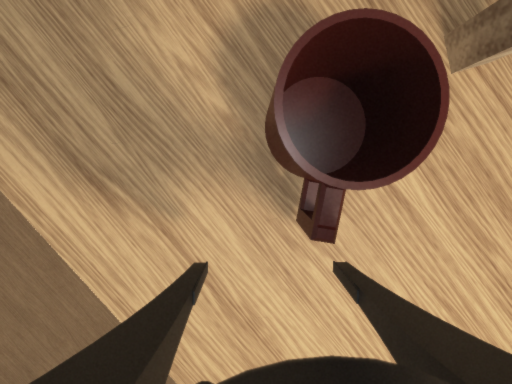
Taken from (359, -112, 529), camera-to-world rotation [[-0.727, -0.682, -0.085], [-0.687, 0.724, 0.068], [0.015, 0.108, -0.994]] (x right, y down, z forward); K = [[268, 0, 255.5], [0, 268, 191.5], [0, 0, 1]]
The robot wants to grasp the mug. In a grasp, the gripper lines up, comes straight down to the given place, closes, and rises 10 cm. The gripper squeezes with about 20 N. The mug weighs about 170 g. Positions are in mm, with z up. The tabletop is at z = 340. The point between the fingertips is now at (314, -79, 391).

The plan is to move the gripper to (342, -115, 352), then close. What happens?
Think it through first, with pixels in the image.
Open fingertips: (223, 177) and (325, 177)
Their height above the table: 12 mm
Way in: a finger hits the mug at (367, 180).
Answer: A finger hits the mug on the way in.

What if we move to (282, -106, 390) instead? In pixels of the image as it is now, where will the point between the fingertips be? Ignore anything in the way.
(348, 270)

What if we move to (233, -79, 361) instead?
(355, 329)

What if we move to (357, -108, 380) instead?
(250, 171)

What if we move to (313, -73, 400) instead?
(266, 284)

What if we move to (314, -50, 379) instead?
(235, 294)

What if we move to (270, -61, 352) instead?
(295, 304)

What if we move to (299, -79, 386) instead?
(289, 281)
